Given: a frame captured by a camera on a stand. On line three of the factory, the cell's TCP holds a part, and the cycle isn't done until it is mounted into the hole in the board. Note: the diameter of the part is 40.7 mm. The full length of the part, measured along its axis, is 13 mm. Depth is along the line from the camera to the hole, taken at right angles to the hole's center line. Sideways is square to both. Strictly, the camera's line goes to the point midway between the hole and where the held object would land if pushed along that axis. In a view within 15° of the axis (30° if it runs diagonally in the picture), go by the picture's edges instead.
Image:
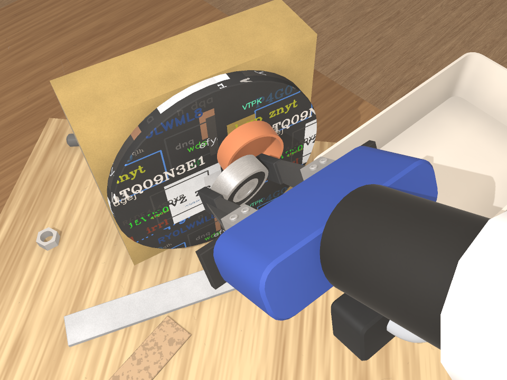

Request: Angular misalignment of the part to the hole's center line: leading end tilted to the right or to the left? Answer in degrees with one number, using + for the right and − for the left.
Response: -7.9
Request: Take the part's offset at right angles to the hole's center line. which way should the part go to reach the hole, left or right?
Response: right
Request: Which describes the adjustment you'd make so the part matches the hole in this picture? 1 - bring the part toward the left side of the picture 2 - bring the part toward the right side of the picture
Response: 2
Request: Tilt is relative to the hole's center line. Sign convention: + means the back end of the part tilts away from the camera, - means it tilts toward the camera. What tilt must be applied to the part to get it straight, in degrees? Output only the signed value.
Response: -12.7
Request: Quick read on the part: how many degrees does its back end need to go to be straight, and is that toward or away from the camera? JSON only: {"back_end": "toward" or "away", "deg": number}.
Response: {"back_end": "toward", "deg": 12.7}
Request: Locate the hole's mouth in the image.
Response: (255, 159)
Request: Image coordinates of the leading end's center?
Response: (233, 177)
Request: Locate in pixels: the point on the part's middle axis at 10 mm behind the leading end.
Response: (242, 187)
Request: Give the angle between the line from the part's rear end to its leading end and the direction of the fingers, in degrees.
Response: 40.3°
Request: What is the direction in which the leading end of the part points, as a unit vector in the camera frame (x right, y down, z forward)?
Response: [-0.65, -0.68, 0.32]
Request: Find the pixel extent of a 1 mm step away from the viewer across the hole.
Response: 0.8
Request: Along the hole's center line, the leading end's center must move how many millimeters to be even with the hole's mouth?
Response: 5.3 mm
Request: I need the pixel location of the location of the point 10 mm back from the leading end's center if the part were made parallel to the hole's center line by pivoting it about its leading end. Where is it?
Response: (240, 187)
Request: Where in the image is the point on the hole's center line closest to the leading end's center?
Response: (259, 164)
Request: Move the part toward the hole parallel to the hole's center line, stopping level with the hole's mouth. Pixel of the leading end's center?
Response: (229, 171)
